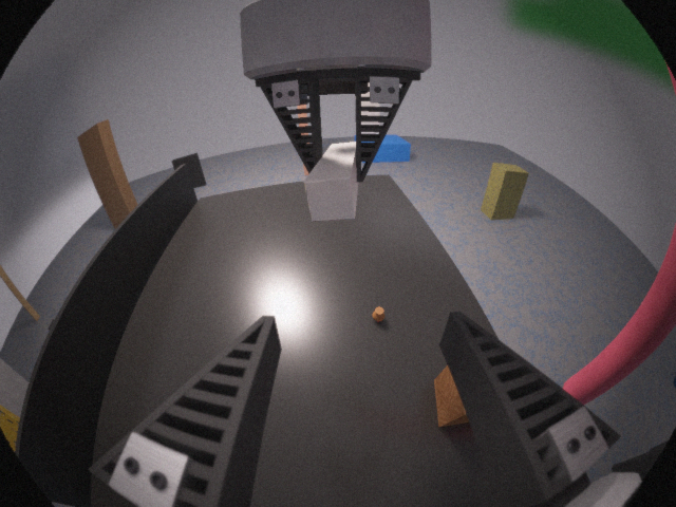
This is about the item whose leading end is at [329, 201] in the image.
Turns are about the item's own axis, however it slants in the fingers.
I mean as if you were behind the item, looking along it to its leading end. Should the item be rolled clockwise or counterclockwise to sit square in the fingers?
counterclockwise
